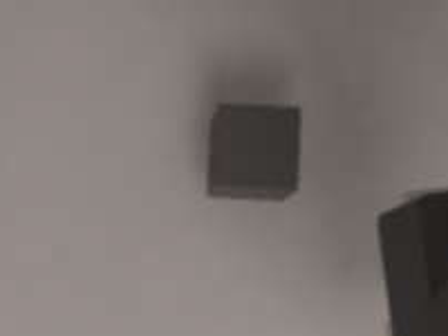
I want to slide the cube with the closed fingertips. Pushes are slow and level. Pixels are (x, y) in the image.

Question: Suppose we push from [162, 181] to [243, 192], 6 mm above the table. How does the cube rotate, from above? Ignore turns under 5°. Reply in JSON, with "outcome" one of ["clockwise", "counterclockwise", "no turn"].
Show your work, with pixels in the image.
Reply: In the image, it goes mostly right.
The center of mass is at [252, 154]. Projected to the push's height, it's at [249, 158].
The push's line passes below the center of mass.
Pushing right, below the center of mass, turns it counterclockwise.
Answer: {"outcome": "counterclockwise"}
